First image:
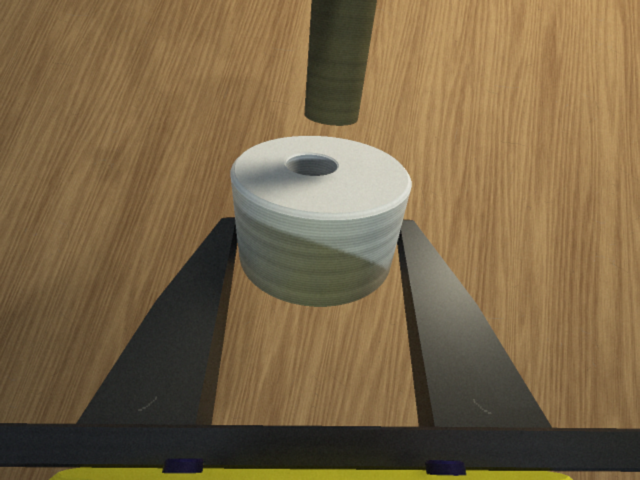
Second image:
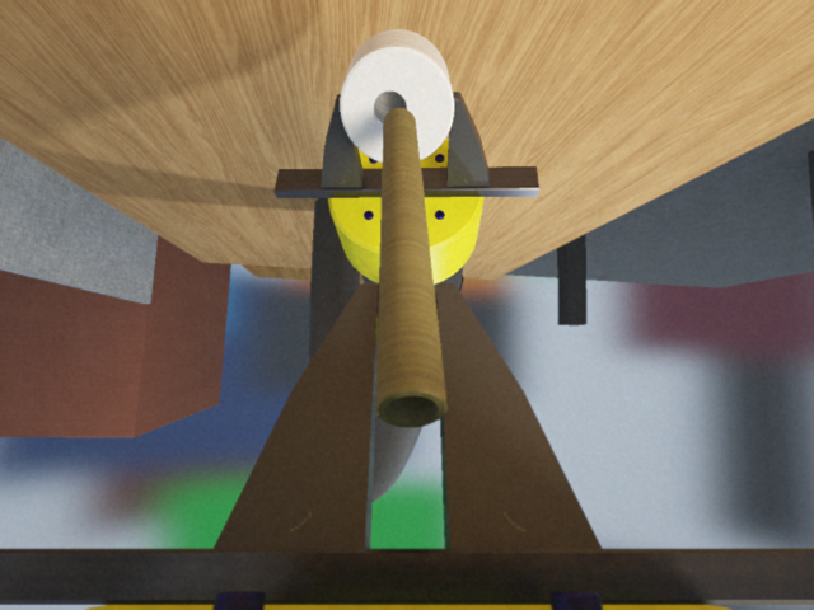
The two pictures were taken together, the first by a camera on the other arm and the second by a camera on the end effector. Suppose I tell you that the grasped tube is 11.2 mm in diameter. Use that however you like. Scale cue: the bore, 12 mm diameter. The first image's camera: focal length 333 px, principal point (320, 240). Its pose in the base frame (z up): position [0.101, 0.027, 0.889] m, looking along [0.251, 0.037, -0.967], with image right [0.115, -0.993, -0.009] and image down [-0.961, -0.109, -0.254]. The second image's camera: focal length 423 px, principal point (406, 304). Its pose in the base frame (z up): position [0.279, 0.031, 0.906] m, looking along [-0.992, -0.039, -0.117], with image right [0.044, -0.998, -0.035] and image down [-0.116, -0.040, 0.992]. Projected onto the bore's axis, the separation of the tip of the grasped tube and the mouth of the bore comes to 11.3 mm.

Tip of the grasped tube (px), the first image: (331, 116)
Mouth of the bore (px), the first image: (311, 163)
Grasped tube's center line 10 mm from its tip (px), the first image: (337, 63)
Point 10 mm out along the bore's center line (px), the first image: (314, 119)
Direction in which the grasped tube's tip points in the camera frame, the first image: [-0.09, 0.79, 0.60]
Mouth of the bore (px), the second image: (390, 108)
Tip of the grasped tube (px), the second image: (399, 124)
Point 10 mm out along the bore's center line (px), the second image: (389, 119)
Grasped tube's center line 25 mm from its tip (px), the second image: (401, 158)
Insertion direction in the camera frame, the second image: [0.00, -0.71, 0.71]
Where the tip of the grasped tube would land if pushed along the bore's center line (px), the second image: (400, 111)
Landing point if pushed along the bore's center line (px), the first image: (326, 166)
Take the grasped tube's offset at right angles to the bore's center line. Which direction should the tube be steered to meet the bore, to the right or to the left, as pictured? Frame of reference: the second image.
It should be steered to the left.
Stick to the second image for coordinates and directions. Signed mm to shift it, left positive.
3.6 mm
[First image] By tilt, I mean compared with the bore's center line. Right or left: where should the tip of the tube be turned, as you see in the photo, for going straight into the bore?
right
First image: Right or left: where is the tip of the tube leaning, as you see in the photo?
left
